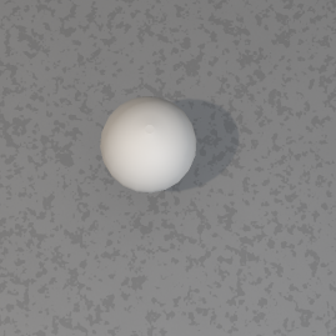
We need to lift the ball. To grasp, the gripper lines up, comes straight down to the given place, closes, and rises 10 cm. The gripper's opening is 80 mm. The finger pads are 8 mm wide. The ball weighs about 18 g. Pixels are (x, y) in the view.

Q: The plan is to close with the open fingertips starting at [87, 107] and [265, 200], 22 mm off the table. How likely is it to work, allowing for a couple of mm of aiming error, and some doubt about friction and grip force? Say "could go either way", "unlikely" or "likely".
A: likely
